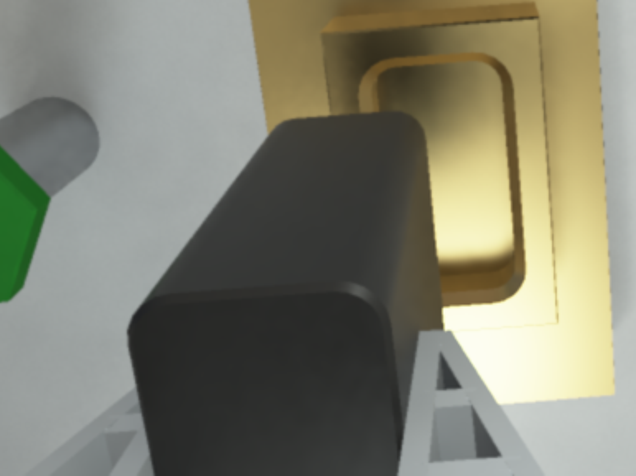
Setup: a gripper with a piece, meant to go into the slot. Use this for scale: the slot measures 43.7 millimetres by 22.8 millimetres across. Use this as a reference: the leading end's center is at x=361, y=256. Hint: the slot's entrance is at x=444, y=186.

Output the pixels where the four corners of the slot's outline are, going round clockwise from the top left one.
x=367, y=71, x=500, y=61, x=517, y=292, x=393, y=301
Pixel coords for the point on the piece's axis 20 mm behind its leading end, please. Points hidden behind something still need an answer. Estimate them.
x=339, y=330
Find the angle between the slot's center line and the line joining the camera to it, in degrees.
22 degrees
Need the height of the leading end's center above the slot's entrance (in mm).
30.9 mm
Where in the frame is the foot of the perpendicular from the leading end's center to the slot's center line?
x=436, y=265
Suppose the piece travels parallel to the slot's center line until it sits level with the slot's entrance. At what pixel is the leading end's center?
x=384, y=178
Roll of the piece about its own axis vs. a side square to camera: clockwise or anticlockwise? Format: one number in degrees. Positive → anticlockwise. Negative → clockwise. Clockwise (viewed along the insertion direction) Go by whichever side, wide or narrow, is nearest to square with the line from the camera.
21
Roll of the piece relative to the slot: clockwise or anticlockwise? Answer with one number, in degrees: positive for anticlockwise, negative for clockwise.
0
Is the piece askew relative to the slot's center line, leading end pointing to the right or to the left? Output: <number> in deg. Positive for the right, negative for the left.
0
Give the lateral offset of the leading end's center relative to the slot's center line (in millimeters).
10.7 mm
